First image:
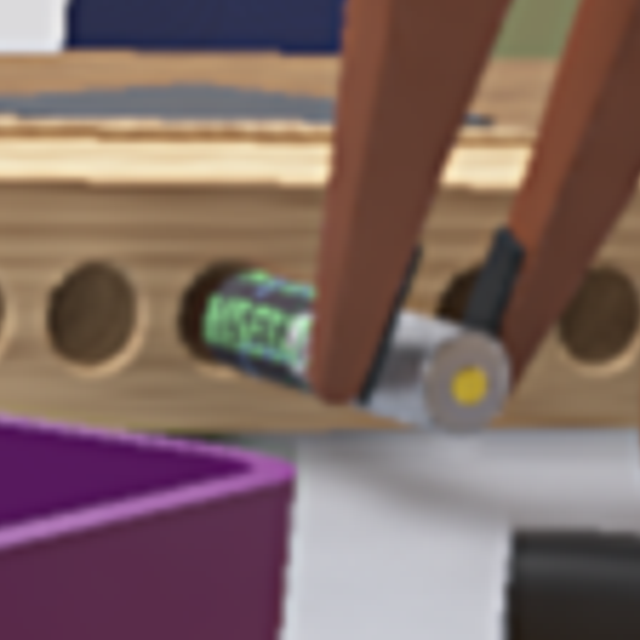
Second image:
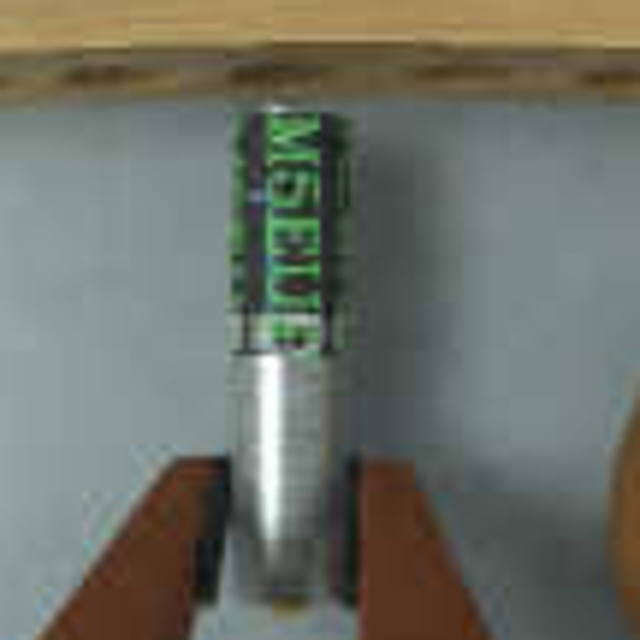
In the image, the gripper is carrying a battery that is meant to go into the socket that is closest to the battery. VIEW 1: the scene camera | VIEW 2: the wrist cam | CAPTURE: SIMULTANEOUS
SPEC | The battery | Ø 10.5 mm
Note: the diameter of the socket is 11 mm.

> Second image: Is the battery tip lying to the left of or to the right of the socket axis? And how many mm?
0 mm
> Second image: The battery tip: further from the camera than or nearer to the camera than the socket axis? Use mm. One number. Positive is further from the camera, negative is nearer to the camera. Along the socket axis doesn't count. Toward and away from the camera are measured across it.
0
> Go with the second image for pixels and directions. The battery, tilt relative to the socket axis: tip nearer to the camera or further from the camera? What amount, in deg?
0°
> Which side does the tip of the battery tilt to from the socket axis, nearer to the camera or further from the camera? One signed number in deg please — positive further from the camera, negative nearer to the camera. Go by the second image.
0
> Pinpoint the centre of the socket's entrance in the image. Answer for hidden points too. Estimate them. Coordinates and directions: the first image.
(227, 317)
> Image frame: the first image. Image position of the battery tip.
(247, 322)
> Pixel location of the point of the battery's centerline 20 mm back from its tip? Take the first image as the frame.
(342, 349)
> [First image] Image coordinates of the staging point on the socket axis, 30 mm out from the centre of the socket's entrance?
(371, 358)
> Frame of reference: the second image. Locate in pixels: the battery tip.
(291, 119)
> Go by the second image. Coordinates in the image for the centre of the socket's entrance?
(289, 76)
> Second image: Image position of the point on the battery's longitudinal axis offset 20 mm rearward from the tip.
(289, 337)
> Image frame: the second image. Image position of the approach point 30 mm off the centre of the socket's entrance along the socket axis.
(288, 403)
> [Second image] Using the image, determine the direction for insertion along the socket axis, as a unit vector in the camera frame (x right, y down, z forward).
[0.00, -1.00, -0.07]
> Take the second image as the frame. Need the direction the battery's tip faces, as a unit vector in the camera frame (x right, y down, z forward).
[0.01, -1.00, -0.07]
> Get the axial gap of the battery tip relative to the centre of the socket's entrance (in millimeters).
4
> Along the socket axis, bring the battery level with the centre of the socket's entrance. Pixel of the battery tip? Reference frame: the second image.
(291, 76)
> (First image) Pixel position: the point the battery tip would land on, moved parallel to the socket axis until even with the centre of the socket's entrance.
(228, 317)
